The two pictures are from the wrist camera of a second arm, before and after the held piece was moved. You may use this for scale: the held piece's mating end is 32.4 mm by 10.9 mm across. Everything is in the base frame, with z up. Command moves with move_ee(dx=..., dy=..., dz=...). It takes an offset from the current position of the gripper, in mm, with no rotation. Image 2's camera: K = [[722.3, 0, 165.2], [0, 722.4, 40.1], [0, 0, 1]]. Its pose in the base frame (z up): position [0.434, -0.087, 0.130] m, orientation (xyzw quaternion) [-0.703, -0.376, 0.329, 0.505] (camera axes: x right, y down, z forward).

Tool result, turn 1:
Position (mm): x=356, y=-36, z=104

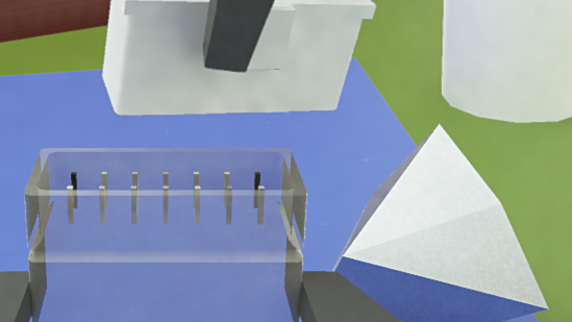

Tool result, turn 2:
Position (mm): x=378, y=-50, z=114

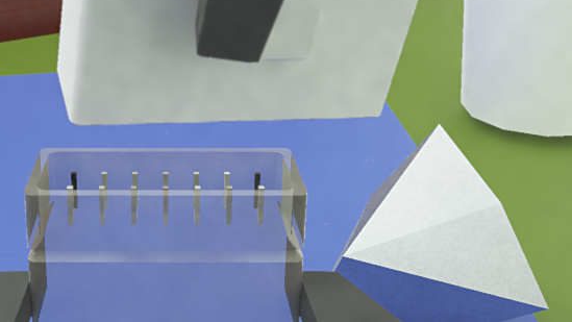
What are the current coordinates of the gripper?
x=378, y=-50, z=114
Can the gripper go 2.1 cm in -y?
move_ee(dx=0, dy=-21, dz=0)
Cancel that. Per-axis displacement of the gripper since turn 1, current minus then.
x=22, y=-14, z=10
